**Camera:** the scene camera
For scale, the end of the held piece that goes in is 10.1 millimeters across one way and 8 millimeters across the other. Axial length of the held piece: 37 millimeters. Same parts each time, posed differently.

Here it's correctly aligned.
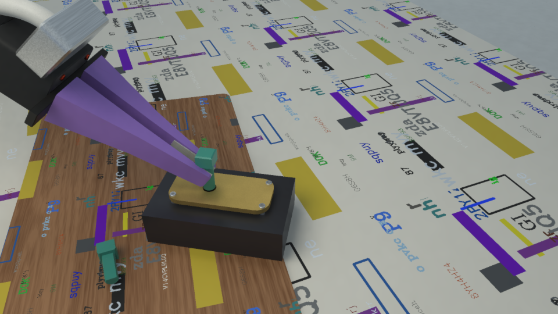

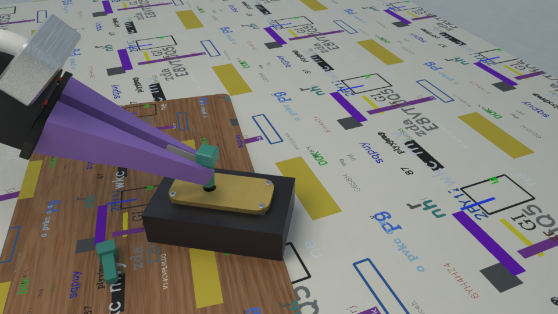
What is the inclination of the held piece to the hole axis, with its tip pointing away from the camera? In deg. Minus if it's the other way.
+1

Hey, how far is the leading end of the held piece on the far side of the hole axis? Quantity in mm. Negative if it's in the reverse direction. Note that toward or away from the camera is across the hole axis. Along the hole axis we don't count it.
+0.1

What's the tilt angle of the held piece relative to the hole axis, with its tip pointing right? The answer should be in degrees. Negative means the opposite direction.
-3

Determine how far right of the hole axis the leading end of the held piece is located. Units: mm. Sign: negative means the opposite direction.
-0.4
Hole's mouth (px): (209, 187)
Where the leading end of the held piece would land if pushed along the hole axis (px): (209, 187)

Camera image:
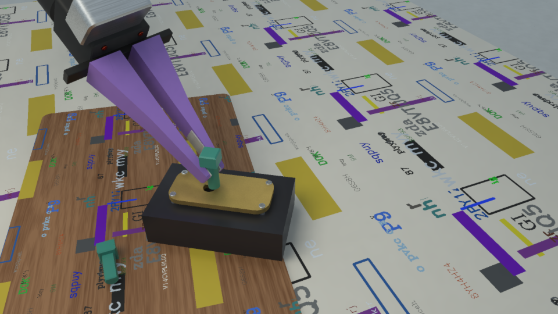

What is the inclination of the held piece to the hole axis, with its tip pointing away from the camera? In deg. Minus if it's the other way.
+2

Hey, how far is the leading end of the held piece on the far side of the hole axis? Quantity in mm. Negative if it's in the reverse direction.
-1.9

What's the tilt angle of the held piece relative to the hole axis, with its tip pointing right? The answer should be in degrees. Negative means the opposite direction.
+1

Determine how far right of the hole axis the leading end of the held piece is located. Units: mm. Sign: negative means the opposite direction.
+4.1
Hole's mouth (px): (209, 187)
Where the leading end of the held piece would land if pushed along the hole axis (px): (214, 188)

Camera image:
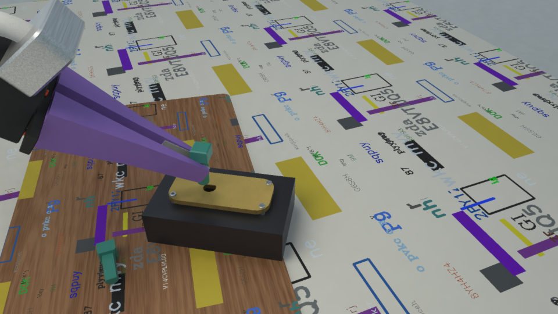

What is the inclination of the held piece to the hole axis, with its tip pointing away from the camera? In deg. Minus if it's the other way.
+1

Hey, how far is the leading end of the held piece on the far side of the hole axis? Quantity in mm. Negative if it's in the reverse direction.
-1.0

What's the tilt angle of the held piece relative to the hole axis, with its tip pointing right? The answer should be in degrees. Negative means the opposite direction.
-2

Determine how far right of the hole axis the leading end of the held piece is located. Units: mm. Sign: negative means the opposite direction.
-4.4
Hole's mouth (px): (209, 187)
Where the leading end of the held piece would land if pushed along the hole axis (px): (204, 188)
